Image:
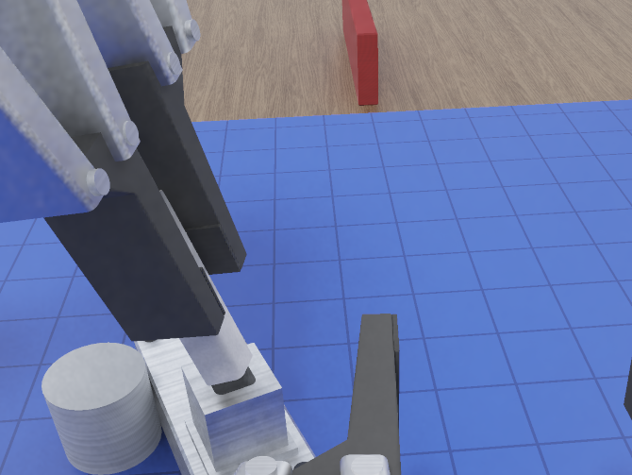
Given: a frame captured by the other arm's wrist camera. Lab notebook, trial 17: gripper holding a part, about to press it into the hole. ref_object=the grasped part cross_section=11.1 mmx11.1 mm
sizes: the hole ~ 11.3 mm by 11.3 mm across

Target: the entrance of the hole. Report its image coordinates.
x=230, y=376
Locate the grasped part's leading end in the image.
x=229, y=369
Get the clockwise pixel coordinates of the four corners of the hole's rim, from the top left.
x=203, y=370, x=243, y=357, x=258, y=382, x=216, y=396
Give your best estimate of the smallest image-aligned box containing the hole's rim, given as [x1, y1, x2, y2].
[203, 357, 258, 396]
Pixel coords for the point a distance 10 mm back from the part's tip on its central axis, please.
x=212, y=338
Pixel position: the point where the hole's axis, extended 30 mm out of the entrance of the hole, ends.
x=215, y=284
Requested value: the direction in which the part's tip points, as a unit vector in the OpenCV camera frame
[0.36, 0.81, 0.47]
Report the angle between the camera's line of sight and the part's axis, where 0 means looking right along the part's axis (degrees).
63°
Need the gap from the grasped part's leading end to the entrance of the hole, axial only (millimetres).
5 mm
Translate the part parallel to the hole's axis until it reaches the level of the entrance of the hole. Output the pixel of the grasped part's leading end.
x=232, y=383
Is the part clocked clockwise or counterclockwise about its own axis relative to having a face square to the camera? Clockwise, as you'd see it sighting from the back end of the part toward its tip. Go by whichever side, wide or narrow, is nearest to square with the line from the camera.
Clockwise
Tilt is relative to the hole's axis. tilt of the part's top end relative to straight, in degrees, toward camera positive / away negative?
-12°
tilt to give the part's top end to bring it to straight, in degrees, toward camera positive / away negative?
+12°
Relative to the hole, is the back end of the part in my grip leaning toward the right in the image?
No
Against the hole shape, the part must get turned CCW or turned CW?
CCW
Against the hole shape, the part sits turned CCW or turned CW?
CW
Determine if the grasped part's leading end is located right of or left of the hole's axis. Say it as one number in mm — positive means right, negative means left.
0
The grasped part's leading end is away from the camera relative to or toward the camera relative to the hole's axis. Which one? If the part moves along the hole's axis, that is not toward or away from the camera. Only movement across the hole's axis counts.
Toward
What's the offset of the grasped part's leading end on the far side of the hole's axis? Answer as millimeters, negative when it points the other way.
-3
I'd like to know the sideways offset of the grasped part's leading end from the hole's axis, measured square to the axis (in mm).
3 mm
